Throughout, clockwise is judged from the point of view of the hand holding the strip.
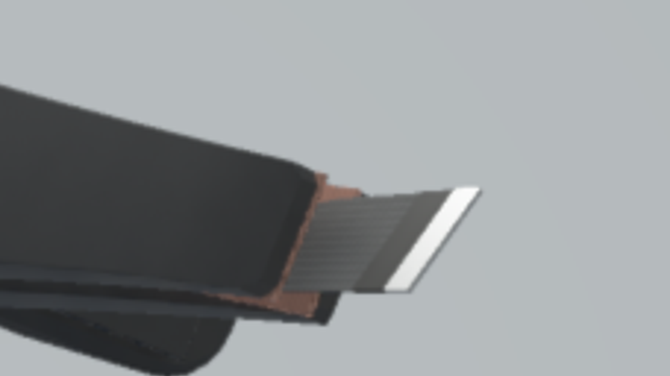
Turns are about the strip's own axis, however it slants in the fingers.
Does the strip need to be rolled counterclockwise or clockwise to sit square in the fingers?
clockwise
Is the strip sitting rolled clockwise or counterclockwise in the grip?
counterclockwise
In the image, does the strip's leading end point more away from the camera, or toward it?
toward
